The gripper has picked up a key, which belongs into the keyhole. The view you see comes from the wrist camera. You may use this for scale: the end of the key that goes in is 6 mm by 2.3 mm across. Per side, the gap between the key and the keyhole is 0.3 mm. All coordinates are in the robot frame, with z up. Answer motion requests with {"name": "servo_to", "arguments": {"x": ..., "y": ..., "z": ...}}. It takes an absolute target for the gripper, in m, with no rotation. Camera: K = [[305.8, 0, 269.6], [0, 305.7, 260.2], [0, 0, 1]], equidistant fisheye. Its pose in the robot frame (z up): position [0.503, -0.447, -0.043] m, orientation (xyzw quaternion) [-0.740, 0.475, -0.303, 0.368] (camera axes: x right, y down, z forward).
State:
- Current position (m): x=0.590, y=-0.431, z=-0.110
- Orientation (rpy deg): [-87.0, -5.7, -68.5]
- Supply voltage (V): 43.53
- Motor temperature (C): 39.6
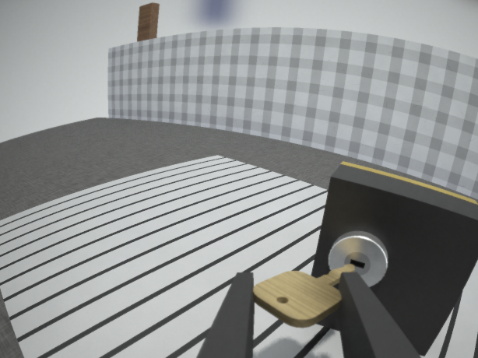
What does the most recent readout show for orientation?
[-87.0, -5.7, -68.5]
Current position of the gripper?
x=0.590, y=-0.431, z=-0.110
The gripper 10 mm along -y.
{"name": "servo_to", "arguments": {"x": 0.590, "y": -0.441, "z": -0.110}}
